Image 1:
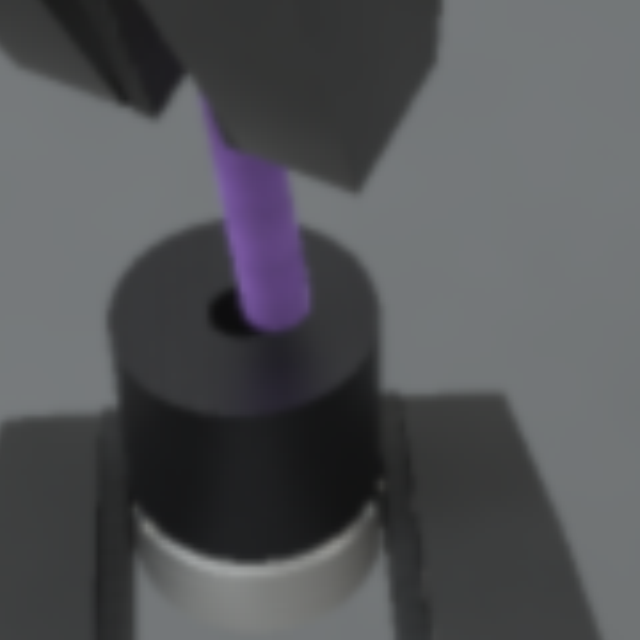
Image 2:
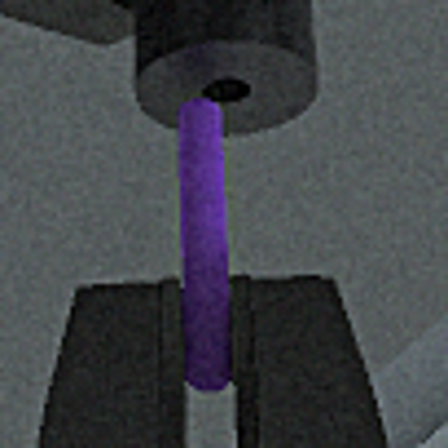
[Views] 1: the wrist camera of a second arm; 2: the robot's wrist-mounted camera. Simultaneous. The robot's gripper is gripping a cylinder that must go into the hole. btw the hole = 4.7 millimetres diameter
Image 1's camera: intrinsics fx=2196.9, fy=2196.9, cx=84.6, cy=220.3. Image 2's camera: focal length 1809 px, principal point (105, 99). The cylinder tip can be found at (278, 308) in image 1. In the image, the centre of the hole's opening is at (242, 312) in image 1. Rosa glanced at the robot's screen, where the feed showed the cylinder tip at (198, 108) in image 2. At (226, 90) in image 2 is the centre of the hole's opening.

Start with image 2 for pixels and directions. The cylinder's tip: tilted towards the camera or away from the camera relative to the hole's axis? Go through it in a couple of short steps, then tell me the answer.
Tip at (198, 108)
30 mm back along its center line: (209, 383)
If it were straight, that would be at (211, 406)
The difference has a component of 19.4 px towards the camera
At about 4.31 px/mm, that's 19.4 / 4.31 = 4.5 mm
Its tail end leans asin(4.5 / 30) = 9° that way, so its tip points away from the camera
=> Away
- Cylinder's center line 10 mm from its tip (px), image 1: (259, 211)
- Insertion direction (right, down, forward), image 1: [0.10, 0.72, 0.69]
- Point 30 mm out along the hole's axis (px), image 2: (241, 386)
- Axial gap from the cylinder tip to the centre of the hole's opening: 1.7 mm
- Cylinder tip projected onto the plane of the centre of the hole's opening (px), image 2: (198, 92)
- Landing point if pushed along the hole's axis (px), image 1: (279, 327)

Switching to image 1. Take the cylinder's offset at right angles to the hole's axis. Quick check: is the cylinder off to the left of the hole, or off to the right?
It's off to the right.

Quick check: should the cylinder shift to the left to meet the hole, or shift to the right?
It should shift to the left.

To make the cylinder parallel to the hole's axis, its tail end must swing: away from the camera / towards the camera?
Away

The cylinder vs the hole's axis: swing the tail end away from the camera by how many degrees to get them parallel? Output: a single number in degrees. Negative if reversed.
7
